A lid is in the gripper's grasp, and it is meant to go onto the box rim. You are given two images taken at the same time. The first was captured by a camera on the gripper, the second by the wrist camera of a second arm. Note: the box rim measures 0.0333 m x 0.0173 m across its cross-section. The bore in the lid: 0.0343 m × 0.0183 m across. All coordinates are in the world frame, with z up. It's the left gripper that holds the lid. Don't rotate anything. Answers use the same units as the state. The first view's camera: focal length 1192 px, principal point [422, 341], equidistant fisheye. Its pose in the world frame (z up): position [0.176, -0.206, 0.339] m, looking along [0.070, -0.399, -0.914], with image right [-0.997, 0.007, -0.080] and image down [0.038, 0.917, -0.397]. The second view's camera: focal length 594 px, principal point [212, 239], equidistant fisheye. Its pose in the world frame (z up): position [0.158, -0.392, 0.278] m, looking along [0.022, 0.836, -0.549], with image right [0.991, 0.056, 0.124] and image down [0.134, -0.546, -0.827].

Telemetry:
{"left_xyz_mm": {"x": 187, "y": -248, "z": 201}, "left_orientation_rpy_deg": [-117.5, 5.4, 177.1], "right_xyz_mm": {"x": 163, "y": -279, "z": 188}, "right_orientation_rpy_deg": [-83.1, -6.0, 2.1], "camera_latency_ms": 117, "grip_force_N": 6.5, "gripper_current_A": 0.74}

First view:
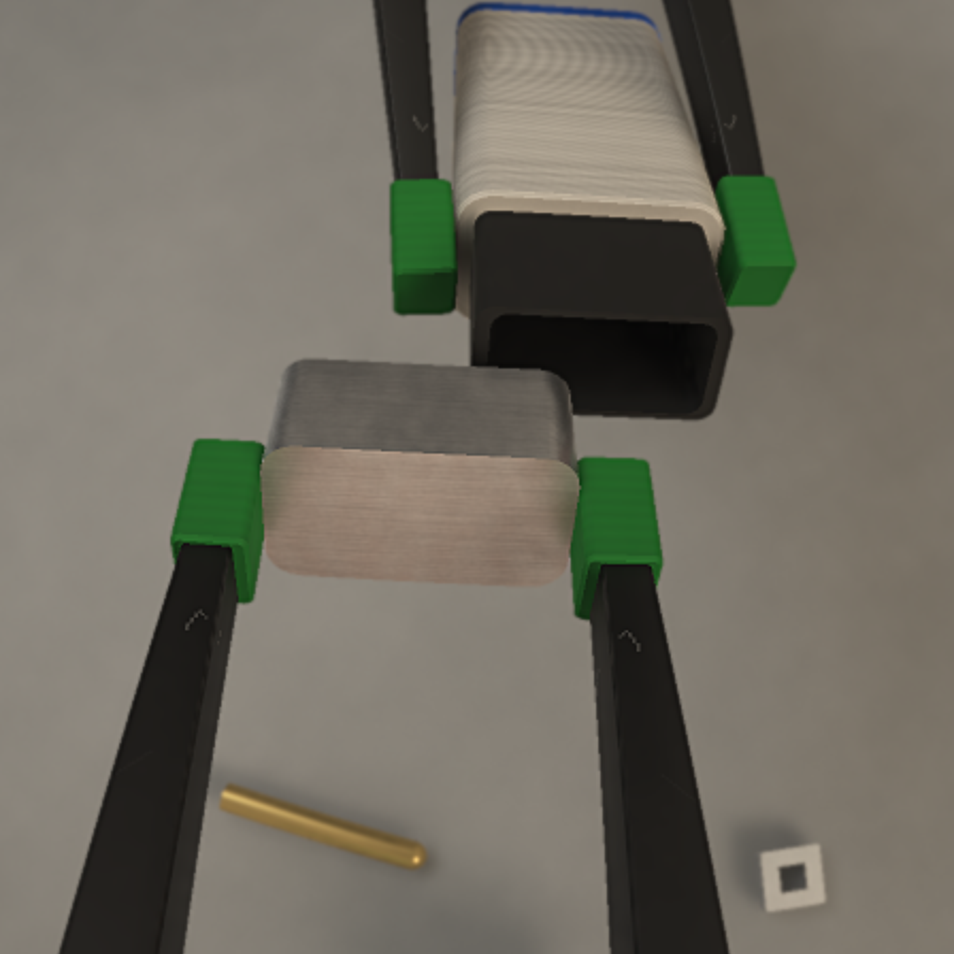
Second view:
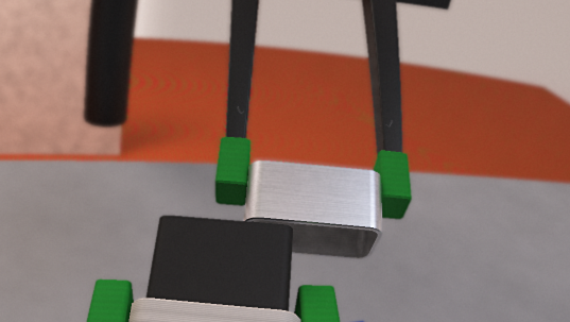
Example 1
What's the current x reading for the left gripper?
187
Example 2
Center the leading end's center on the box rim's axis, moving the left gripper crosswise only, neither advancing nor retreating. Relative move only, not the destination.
{"x": -23, "y": -2, "z": 4}
